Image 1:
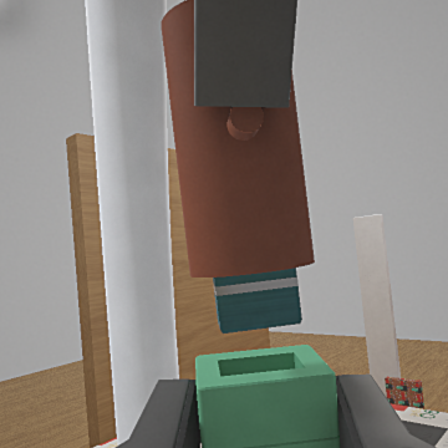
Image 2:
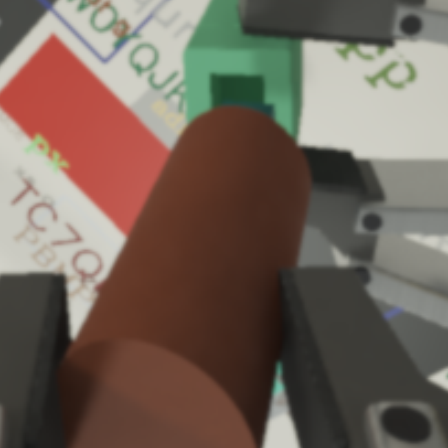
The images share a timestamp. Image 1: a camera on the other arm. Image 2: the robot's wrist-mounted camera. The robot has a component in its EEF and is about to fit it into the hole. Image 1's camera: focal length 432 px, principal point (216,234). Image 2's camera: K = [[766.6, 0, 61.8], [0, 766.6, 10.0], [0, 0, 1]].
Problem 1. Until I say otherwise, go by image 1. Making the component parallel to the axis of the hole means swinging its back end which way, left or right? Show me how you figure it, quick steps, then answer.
Tip at (258,324)
50 mm back along its center line: (234,119)
If it were straight, that would be at (242,115)
The difference has a component of 7.8 px left
At about 4.2 px/mm, that's 7.8 / 4.2 = 1.9 mm
Its back end leans asin(1.9 / 50) = 2° that way, so its tip points right
Answer: Right
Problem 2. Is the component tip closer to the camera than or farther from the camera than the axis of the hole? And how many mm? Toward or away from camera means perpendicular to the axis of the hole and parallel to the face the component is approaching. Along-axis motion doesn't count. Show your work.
Image 1: tip at (258,324), hole at (259,363)
Image 2: tip at (251,141), hole at (237,117)
Let g be the gap along the axis, d the offset away from image 1's camera, and s the offset to the right in image 1
s ≈ 0.6 mm
In image 1 it looks 9.0 mm out along the axis: 0.94 g + 0.34 d = 9.0
In image 2 it looks 3.9 mm across the axis (right is positive): -0.99 d - 0.15 s = 3.9
Solving: g = 11.0 mm, d = -4.0 mm
Answer: Closer, 4.0 mm
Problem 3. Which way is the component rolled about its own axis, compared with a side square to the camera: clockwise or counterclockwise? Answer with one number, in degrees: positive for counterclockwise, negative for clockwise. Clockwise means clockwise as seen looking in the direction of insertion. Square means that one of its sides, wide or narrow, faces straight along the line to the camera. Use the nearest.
7
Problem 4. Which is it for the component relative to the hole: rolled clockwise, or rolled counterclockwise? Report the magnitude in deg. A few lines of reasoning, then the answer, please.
Across its tip, its midline runs from (221,329) to (295,319)
Matched to the hole, that would run from (221,329) to (295,319)
So it's rolled about 0°
Answer: 0 degrees
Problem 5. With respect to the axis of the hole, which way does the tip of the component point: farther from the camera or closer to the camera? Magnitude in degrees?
Closer, 3 degrees
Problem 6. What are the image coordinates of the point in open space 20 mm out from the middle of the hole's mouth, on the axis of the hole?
(253,285)
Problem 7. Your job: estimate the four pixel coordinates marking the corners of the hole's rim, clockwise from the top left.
(217,360), (293,352), (305,367), (220,376)
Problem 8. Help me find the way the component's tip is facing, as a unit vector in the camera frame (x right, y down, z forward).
[0.12, 0.99, 0.00]
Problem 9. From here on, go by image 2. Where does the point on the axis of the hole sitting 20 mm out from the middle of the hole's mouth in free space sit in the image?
(224,162)
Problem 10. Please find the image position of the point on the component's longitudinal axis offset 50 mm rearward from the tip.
(194,306)
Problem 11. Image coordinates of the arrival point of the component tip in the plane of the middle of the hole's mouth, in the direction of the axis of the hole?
(256,118)
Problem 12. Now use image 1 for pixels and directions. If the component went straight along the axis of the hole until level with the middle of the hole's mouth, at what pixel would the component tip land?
(262,369)
